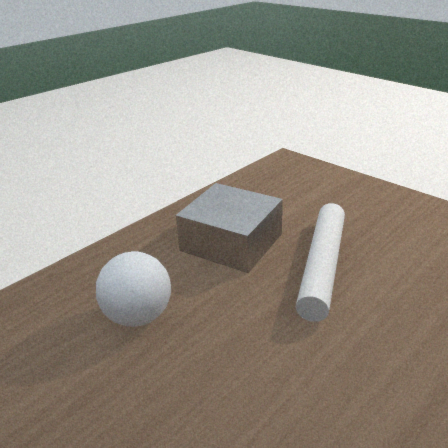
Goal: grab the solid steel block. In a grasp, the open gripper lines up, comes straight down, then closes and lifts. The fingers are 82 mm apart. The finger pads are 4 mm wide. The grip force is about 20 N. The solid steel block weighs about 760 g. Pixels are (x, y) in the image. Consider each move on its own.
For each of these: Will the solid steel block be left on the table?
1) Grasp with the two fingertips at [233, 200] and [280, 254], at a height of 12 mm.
Yes
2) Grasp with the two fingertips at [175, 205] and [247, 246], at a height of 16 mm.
Yes
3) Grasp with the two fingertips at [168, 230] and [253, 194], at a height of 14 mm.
Yes
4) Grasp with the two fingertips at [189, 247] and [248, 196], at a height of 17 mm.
No
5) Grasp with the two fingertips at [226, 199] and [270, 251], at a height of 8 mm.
Yes
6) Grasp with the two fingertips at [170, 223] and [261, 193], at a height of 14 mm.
Yes
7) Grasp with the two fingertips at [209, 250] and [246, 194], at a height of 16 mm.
No
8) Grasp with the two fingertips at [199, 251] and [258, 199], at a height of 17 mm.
No
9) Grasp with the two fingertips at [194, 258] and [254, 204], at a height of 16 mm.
No
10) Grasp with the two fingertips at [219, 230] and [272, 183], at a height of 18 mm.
Yes
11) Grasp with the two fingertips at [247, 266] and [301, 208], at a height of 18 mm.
Yes
